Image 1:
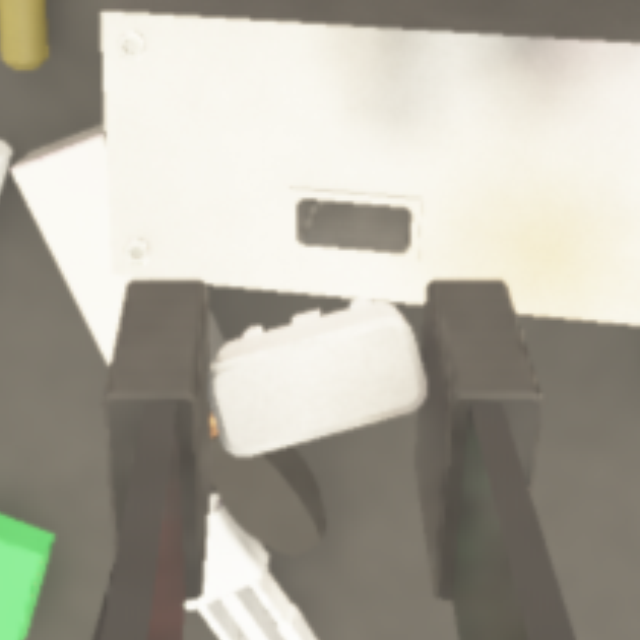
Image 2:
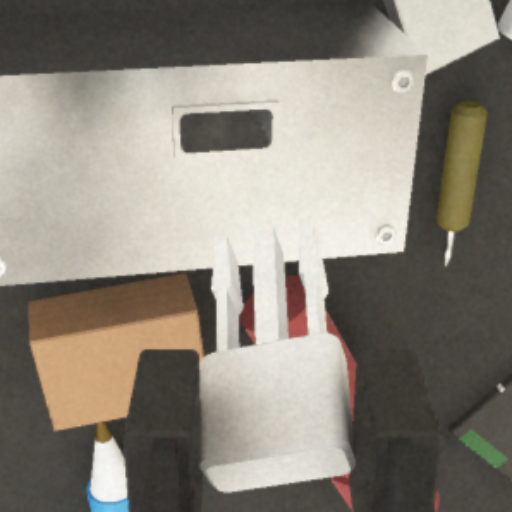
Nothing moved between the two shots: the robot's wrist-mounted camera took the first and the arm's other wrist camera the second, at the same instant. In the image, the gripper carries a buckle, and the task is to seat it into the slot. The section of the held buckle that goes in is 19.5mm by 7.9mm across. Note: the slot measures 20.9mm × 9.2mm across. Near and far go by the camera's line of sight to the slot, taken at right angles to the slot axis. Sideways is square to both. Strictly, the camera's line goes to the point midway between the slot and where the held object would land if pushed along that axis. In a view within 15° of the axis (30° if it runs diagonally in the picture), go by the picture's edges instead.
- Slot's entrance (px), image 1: (353, 226)
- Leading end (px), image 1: (313, 339)
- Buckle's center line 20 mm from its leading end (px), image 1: (314, 356)
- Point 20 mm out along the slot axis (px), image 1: (335, 269)
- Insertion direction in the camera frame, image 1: [0.20, -0.41, 0.89]
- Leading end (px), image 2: (267, 239)
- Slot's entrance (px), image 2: (226, 131)
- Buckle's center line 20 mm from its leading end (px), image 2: (271, 326)
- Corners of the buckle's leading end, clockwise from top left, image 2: (215, 235), (310, 215), (319, 244), (227, 262)
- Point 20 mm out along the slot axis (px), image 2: (244, 167)
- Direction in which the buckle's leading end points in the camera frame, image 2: [-0.02, -0.82, 0.57]
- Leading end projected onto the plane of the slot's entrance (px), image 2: (220, 137)
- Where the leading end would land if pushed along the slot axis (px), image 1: (360, 219)
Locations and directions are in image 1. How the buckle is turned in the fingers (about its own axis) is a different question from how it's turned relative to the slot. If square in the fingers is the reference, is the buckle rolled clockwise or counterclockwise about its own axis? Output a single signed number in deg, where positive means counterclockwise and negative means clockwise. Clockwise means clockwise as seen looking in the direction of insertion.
16
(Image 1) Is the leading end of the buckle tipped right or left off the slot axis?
Left
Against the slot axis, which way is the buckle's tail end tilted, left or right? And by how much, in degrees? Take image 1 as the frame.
3° right
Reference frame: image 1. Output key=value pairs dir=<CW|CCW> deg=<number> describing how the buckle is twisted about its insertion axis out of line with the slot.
dir=CCW deg=19
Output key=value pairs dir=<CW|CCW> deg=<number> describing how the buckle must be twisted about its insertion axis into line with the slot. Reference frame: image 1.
dir=CW deg=19
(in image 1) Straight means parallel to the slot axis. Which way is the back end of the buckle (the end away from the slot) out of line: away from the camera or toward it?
Toward it
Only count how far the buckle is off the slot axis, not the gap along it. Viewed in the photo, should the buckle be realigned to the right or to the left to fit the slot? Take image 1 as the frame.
Left
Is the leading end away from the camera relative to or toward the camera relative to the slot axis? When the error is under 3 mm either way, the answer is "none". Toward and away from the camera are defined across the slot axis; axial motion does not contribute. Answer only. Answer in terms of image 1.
none
